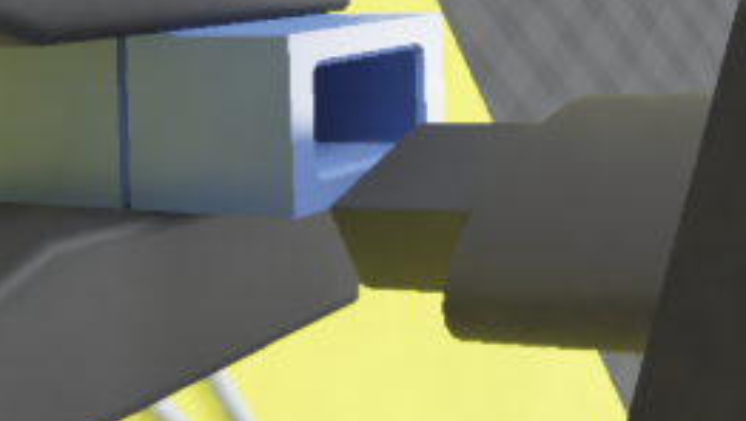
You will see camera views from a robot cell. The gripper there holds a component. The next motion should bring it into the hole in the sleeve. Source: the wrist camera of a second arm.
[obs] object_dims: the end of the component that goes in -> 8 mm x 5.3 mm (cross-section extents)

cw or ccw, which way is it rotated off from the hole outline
ccw
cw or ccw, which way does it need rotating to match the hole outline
cw
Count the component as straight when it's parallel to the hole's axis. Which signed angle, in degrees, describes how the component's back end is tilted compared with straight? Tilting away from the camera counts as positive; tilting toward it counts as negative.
-2°
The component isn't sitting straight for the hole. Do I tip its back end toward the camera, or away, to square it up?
Away
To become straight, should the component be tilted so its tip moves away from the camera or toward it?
It should be tilted so its tip moves toward the camera.
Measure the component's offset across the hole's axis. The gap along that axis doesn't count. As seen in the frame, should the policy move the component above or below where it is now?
Above
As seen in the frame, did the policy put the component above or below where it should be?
Below
